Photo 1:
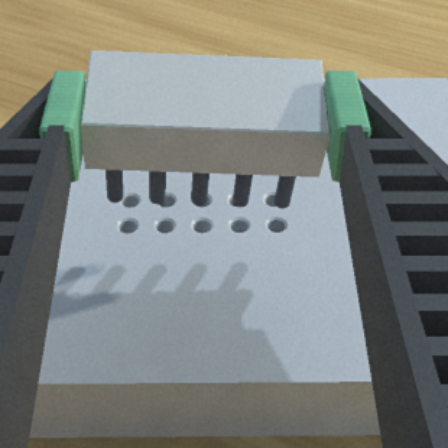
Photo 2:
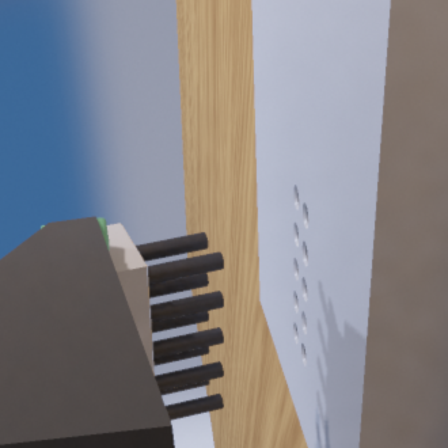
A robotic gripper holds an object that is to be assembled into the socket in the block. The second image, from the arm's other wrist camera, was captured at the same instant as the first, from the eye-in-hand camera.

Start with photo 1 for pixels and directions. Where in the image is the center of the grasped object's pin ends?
[199, 181]
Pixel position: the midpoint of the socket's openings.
[202, 212]
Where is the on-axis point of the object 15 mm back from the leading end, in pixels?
[203, 133]
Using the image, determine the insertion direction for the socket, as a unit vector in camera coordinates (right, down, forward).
[0.00, 0.81, 0.59]
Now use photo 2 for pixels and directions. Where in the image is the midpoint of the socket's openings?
[300, 279]
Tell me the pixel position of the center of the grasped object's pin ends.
[213, 324]
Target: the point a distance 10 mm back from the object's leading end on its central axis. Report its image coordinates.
[163, 334]
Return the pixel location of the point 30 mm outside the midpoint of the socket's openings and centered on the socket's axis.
[151, 297]
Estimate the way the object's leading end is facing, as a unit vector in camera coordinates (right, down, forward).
[0.97, -0.21, 0.13]
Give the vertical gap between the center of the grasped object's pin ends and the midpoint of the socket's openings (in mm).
18.8
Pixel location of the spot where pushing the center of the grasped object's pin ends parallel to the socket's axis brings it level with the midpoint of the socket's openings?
[313, 312]
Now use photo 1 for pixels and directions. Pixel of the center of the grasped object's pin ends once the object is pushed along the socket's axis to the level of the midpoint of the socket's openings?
[199, 249]
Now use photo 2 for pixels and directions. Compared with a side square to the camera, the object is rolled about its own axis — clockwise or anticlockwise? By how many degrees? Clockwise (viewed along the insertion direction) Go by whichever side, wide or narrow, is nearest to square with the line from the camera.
36° clockwise
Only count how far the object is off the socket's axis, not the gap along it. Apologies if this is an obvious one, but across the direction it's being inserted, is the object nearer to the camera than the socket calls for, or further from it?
nearer
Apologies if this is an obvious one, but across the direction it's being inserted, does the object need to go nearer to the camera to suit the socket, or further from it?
further
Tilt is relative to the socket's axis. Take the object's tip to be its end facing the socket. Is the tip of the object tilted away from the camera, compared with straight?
Yes
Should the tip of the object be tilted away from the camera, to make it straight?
No
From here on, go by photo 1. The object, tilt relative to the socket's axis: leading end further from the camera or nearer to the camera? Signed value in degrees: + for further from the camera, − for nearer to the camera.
13
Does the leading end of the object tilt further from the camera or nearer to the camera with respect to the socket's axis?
Further
